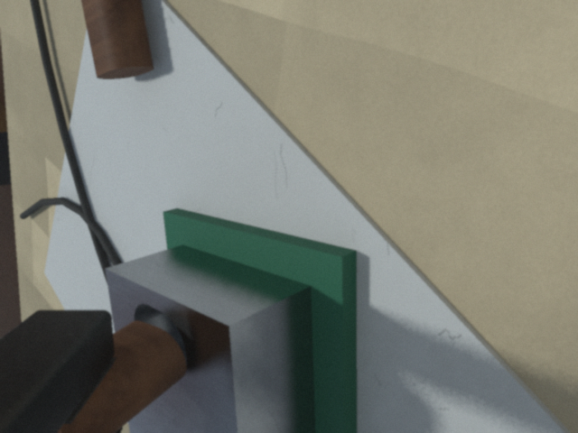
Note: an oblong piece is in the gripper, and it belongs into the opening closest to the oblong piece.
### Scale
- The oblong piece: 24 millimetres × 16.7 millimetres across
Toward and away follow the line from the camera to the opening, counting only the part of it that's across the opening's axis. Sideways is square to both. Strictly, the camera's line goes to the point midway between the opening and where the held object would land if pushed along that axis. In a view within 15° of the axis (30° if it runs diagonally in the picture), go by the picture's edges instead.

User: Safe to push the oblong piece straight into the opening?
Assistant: Not yet. Swing the oblong piece's rear end 10° up in the image and 3° farther from the camera, pivoting on its leading end. Shift the oblong piece 2 mm up in the image and 4 mm farther from the camera. Then push it straight in.

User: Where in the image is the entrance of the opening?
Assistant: [158, 339]

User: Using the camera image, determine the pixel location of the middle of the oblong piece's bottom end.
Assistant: [156, 349]

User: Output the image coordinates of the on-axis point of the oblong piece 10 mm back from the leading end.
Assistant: [127, 370]

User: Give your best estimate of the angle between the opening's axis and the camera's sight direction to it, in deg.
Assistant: 65

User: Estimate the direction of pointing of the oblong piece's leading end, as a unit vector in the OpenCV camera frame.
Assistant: [0.56, -0.34, 0.75]

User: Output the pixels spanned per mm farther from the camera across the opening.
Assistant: 1.6

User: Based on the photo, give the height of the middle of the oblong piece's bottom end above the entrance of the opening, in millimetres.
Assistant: 4

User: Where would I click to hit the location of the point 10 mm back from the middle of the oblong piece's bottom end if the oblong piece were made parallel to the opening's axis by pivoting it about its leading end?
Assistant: [123, 365]

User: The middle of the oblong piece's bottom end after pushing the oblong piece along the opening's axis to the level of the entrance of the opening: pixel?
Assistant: [167, 344]
